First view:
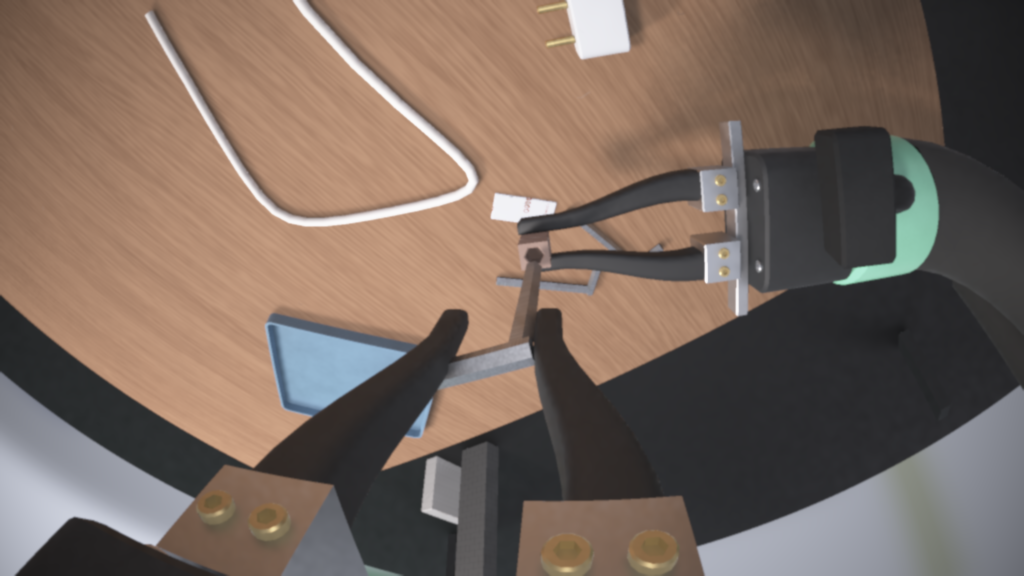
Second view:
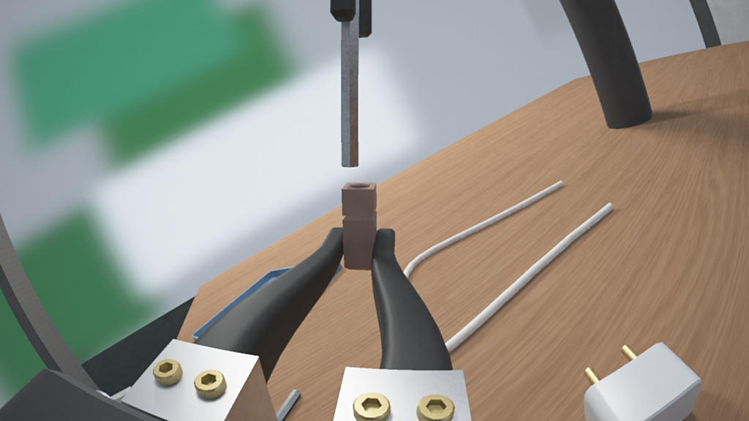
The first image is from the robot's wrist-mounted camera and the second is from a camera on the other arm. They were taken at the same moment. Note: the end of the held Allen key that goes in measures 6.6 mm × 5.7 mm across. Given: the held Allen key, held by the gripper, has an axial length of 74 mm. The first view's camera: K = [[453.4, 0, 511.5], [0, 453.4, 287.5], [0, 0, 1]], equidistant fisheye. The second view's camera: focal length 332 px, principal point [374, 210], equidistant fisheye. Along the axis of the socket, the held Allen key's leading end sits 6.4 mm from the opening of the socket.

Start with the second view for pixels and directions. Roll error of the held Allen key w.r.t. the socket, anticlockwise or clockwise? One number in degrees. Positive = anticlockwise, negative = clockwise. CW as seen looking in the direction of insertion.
10
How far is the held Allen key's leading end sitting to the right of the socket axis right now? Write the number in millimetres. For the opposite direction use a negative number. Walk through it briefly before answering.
Tip at [349, 166], socket at [359, 185]
Gap along the axis ≈ 6.4 mm
Pushed straight in, it lands at [350, 185]
Its miss has a component of 9.3 px to the left
Scale that way ≈ 2.99 px/mm
Offset = 9.3 / 2.99 = 3.1 mm
Answer: -3.1
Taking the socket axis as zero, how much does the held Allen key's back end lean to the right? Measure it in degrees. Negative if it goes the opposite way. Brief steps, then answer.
Tip at [349, 166]
30 mm back along its center line: [349, 75]
If it were straight, that would be at [348, 75]
The difference has a component of 0.9 px to the right
At about 3.09 px/mm, that's 0.9 / 3.09 = 0.3 mm
Its back end leans asin(0.3 / 30) = 1° that way, so its tip points to the left
Answer: 1
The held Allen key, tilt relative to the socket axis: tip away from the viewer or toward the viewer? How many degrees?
0 degrees
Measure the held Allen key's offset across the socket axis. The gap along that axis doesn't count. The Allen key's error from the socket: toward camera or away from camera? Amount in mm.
Away from camera, 1.1 mm.
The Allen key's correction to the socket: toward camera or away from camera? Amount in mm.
Toward camera, 1.1 mm.
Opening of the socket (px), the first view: [534, 256]
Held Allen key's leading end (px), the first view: [533, 268]
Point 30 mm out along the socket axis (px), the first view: [530, 279]
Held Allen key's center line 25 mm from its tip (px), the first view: [529, 289]
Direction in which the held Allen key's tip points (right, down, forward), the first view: [0.09, -0.31, 0.95]
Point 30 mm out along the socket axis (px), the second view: [358, 94]
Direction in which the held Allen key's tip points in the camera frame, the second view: [0.00, 0.96, 0.27]
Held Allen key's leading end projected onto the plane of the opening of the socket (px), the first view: [534, 264]
